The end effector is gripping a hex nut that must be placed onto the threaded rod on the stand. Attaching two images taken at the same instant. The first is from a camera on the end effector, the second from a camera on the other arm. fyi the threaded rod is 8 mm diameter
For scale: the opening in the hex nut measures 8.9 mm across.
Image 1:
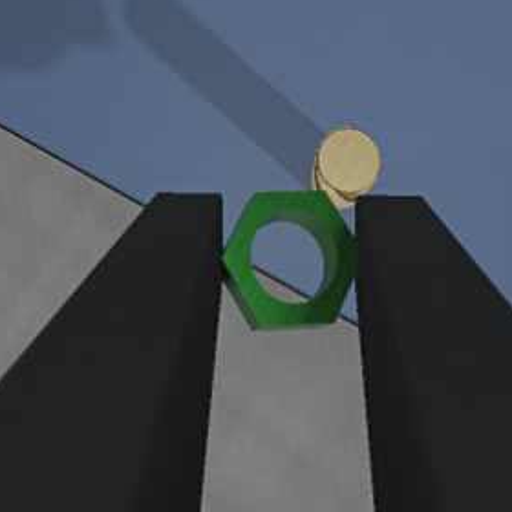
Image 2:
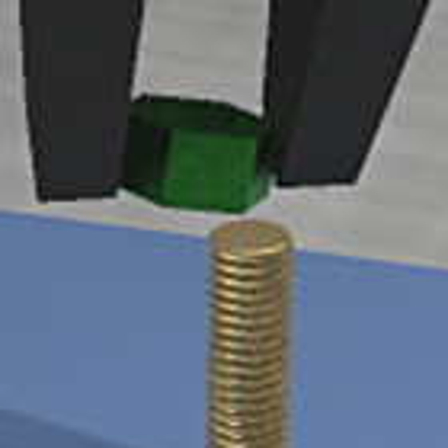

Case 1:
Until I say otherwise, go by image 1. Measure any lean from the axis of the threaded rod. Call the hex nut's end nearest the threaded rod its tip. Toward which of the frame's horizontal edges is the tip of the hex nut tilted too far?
Toward the bottom edge
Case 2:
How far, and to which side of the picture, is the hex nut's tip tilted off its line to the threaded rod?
10° to the left
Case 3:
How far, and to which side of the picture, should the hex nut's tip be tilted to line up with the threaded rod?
10° to the right
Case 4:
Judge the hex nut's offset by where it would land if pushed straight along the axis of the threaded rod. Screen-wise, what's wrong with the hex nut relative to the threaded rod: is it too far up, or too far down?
It's too far down on the screen.
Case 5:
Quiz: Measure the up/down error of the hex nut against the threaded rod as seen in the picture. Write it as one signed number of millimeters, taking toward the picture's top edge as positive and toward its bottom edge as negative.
-11.8 mm
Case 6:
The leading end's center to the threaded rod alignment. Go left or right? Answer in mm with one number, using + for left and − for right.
-7.9
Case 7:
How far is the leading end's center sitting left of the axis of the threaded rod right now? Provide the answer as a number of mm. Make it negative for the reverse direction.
7.9
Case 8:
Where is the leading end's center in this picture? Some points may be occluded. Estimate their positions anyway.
(283, 264)
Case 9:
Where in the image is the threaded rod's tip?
(348, 160)
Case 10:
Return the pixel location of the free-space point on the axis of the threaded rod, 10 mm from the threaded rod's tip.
(353, 150)
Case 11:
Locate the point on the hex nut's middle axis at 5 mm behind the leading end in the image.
(291, 258)
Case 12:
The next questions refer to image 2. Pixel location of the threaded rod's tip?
(250, 234)
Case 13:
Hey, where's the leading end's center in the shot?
(186, 191)
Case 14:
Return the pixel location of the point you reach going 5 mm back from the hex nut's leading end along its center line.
(196, 136)
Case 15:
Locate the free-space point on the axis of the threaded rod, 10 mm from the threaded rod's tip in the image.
(252, 133)
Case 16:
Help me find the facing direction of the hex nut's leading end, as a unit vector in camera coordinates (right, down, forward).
[-0.14, 0.93, 0.35]
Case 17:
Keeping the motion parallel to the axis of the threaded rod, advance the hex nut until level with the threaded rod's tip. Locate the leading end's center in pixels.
(186, 293)
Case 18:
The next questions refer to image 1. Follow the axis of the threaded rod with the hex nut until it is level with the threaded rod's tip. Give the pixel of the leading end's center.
(283, 266)
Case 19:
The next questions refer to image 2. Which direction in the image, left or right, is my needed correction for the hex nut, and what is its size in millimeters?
Right, 5.8 mm
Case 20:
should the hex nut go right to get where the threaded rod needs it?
yes
